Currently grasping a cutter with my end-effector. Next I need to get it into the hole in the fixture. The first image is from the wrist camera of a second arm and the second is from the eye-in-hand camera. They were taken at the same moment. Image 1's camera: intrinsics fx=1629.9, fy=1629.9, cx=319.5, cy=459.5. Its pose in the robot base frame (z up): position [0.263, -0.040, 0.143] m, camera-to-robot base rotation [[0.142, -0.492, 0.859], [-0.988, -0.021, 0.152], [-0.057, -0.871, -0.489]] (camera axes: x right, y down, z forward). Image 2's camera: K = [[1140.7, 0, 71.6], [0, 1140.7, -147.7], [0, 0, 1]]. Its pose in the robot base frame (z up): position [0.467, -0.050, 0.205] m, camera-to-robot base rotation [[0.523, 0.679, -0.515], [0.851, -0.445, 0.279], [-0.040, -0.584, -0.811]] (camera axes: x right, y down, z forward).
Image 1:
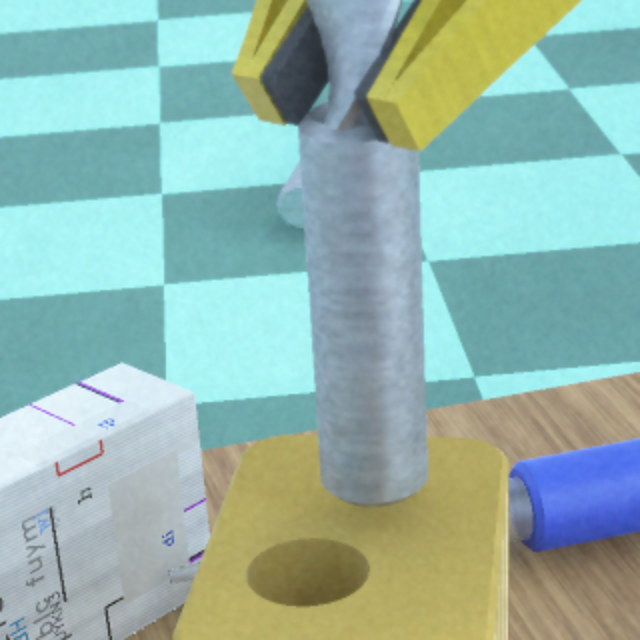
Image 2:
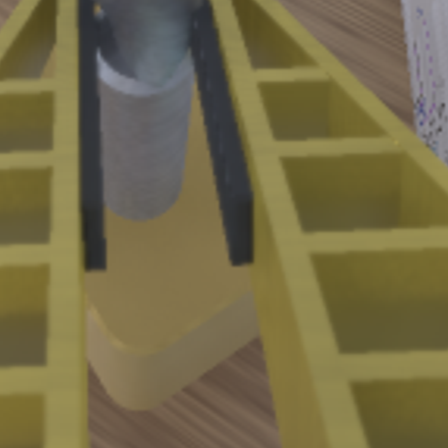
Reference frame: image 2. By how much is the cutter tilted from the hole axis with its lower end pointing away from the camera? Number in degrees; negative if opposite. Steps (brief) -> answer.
Lower end at [138, 179]
30 mm back along its center line: [140, 89]
If it were straight, that would be at [140, 89]
The difference has a component of 0.0 px further from the camera
At about 7.96 px/mm, that's 0.0 / 7.96 = 0.0 mm
Its top leans asin(0.0 / 30) = 0° that way
Answer: 0
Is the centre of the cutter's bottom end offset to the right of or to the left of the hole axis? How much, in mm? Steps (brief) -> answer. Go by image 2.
Lower end at [138, 179], hole at [126, 99]
Gap along the axis ≈ 3.9 mm
Pushed straight in, it lands at [138, 189]
Its miss has a component of 12.1 px to the right
Scale that way ≈ 6.92 px/mm
Offset = 12.1 / 6.92 = 1.7 mm
Answer: 1.7 mm right
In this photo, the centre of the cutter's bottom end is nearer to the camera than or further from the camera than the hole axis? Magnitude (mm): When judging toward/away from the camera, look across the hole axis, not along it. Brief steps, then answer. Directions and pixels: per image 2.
Image 2: lower end at [138, 179], hole at [126, 99]
Image 1: lower end at [374, 485], hole at [307, 571]
Let g be the gap along the axis, d the offset away from image 2's camera, and s the offset to the right in image 2
s ≈ 1.8 mm
In image 2 it looks -10.9 mm out along the axis: 0.4 g + 0.92 d - 0.01 s = -10.9
In image 1 it looks 9.2 mm out along the axis: 0.84 g - 0.39 d + 0.38 s = 9.2
Solving: g = 3.9 mm, d = -13.5 mm
Answer: 13.5 mm nearer
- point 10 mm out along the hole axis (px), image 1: [302, 491]
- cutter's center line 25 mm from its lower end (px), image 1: [365, 280]
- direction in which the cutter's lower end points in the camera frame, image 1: [0.06, 0.87, 0.49]
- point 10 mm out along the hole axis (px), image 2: [126, 70]
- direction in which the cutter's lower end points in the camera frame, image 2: [0.04, 0.58, 0.81]
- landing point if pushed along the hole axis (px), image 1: [376, 514]
